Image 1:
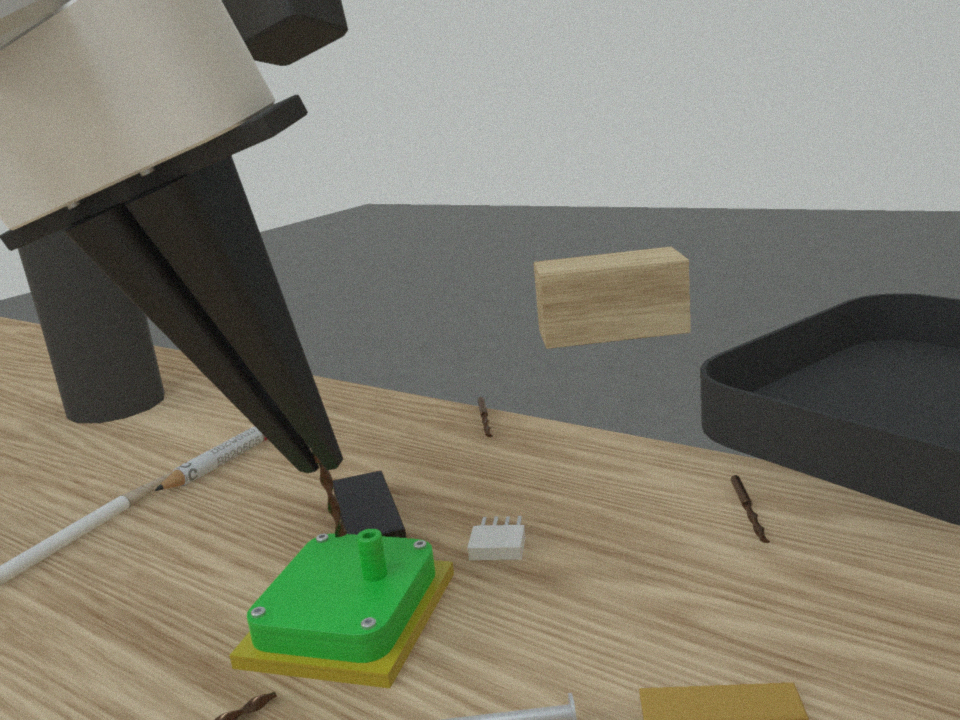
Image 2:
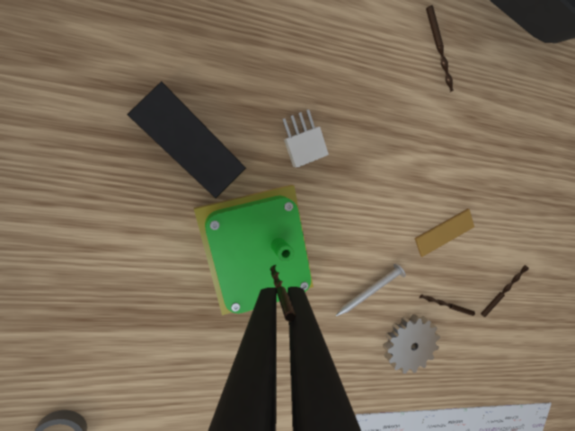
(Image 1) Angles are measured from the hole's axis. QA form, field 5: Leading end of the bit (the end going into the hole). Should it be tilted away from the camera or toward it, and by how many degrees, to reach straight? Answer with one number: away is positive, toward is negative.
4°
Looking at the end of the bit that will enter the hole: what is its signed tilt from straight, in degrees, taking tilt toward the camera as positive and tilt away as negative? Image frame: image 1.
4°
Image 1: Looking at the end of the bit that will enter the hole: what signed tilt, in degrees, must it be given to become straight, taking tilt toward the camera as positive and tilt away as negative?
-4°
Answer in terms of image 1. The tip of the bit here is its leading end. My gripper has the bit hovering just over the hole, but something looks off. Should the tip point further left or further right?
Further left.
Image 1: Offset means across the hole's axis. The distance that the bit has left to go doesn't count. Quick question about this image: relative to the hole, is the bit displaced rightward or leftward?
It's displaced leftward.
